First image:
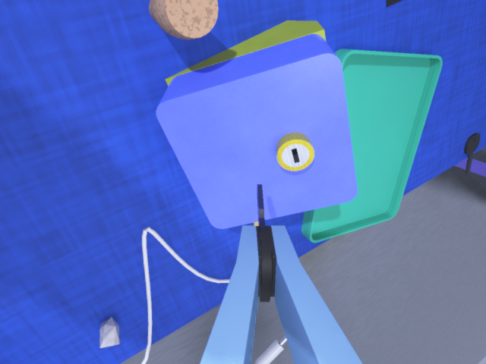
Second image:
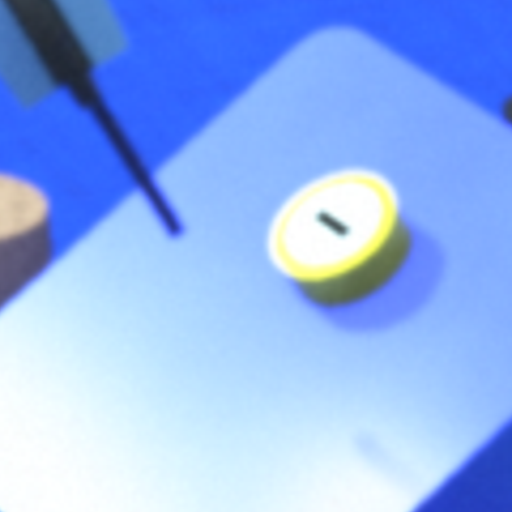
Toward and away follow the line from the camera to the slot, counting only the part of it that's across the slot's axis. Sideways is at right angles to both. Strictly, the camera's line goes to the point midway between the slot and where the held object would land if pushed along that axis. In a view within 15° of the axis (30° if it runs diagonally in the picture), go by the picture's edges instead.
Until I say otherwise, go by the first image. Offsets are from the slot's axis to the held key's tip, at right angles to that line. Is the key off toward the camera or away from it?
away
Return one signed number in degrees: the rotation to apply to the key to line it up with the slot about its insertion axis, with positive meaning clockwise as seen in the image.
-17
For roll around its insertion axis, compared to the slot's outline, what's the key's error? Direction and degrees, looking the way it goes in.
Clockwise 17°
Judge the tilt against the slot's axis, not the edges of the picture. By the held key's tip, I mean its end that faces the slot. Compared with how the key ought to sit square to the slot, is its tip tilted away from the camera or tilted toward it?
Toward it
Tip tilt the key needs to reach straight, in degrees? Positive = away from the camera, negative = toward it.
+2°
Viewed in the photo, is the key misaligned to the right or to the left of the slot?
Left
